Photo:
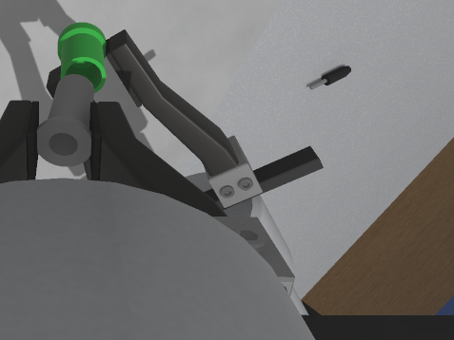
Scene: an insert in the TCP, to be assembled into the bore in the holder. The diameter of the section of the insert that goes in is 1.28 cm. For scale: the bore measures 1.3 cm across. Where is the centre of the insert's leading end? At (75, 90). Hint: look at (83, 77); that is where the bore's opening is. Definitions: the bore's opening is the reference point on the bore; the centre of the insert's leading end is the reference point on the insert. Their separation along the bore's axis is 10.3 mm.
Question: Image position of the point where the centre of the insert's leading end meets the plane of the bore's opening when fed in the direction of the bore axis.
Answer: (75, 74)
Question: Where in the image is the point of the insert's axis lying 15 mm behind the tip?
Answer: (69, 116)
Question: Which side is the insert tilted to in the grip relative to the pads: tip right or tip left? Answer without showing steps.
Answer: right
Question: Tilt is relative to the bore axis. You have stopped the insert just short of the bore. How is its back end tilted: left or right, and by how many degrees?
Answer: Left, 8°
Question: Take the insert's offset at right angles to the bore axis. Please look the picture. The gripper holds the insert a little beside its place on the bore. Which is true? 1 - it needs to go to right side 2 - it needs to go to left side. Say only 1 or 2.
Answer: 1
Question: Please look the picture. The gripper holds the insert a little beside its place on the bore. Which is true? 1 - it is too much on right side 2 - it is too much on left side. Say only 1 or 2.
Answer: 2
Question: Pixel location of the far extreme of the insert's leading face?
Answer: (76, 106)
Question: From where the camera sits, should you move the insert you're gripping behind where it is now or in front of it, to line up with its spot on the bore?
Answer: Behind
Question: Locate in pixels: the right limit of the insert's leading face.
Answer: (94, 91)
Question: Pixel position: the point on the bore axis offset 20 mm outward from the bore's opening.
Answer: (84, 109)
